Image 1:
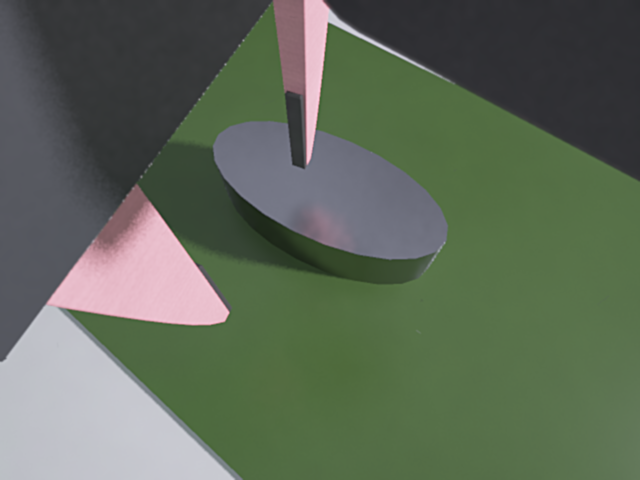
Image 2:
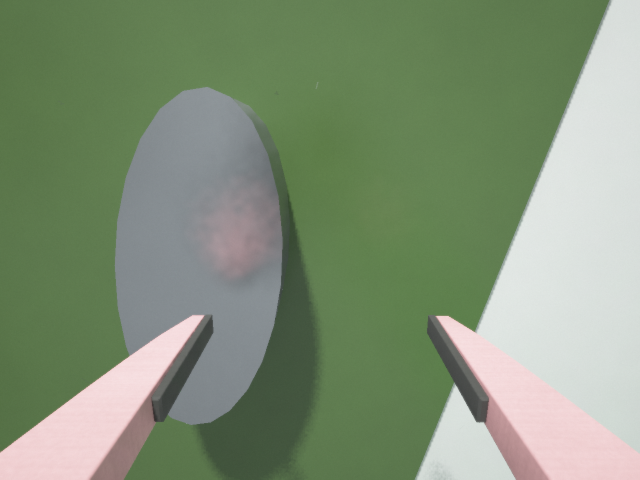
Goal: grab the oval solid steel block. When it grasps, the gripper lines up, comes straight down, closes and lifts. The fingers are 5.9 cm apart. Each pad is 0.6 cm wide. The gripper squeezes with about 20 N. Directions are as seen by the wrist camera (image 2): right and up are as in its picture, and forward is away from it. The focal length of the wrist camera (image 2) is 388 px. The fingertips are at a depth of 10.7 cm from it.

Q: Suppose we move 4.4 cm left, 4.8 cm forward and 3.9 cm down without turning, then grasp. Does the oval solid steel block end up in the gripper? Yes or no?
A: No

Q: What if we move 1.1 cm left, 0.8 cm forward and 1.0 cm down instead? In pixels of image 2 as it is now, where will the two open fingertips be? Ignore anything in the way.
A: (184, 351) and (383, 352)

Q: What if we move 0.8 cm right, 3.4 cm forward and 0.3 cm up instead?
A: (260, 293) and (422, 294)
